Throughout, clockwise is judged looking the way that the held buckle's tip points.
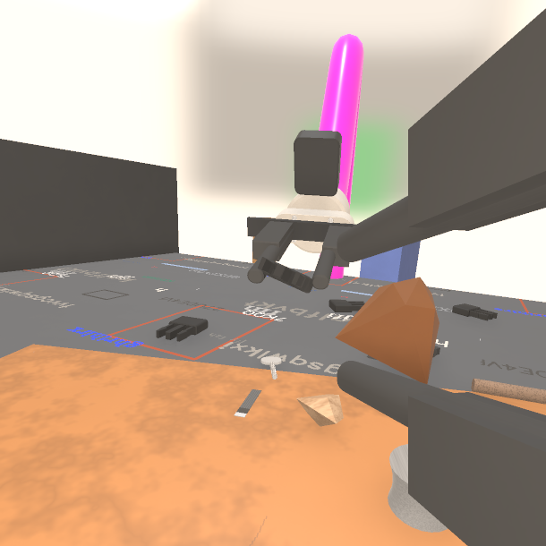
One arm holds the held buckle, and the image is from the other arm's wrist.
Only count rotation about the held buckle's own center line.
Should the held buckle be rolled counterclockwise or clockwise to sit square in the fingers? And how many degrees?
19° clockwise
